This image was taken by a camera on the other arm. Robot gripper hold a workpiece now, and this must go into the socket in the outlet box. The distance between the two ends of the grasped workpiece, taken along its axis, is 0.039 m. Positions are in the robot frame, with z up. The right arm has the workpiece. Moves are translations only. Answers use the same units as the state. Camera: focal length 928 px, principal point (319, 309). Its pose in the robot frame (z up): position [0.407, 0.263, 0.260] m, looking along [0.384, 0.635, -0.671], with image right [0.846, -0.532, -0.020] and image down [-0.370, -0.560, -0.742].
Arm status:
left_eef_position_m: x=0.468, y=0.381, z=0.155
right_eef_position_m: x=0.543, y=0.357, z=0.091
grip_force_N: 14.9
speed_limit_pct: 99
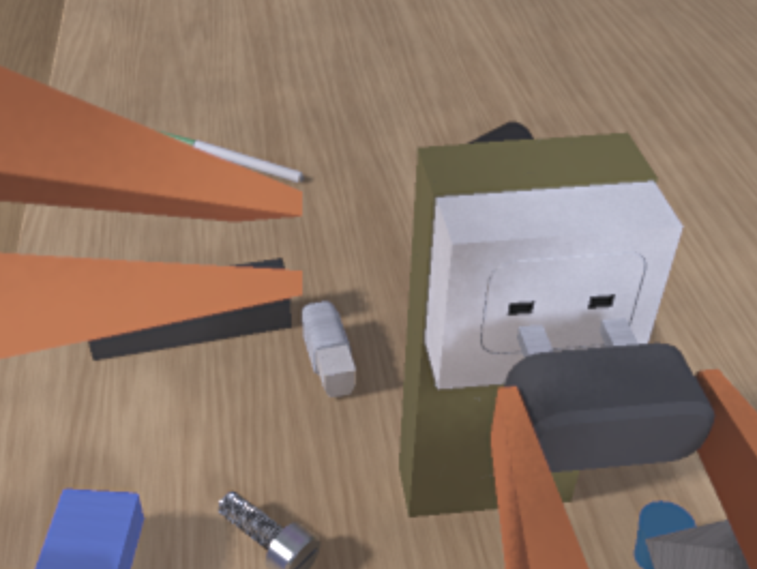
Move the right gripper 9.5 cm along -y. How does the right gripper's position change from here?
x=0.000, y=-0.095, z=0.000
